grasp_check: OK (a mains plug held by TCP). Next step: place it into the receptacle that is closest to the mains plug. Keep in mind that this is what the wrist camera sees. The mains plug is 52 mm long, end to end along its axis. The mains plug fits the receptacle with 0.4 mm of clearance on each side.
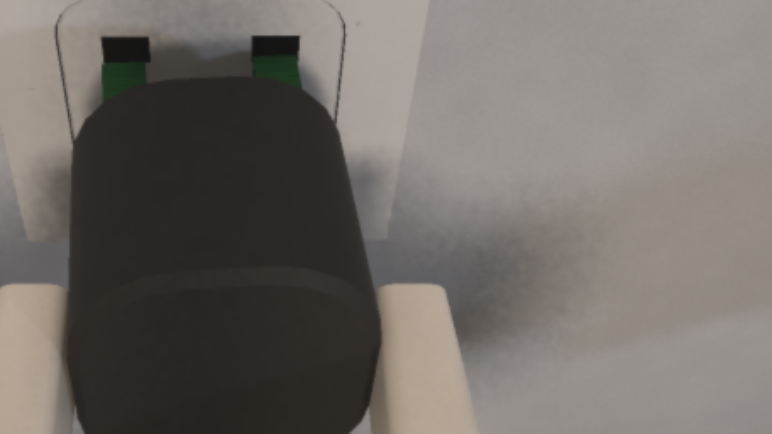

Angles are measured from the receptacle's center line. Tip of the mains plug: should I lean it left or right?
Right.

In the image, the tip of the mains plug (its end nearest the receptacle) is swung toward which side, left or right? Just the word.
left

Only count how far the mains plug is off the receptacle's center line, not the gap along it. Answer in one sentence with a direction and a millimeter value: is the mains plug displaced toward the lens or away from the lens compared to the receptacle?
It is displaced 2 mm away from the lens.

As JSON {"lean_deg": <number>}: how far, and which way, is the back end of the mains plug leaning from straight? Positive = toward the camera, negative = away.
{"lean_deg": 3}

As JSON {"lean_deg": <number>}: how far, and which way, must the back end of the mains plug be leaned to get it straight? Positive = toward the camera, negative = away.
{"lean_deg": -3}
